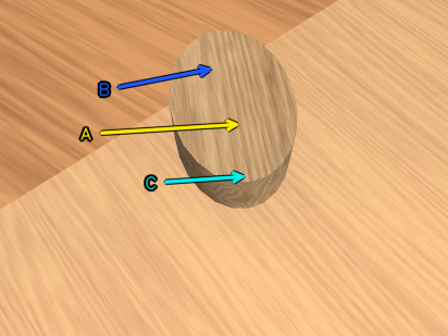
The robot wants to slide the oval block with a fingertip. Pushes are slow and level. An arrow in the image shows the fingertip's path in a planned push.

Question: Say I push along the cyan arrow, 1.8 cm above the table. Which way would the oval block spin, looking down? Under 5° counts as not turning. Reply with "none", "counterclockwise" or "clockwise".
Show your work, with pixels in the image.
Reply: The push goes from [166, 181] to [242, 176].
In the image, it goes mostly right.
The center of mass is at [232, 114].
The push's line passes below the center of mass.
Pushing right, below the center of mass, turns it counterclockwise.
Answer: counterclockwise
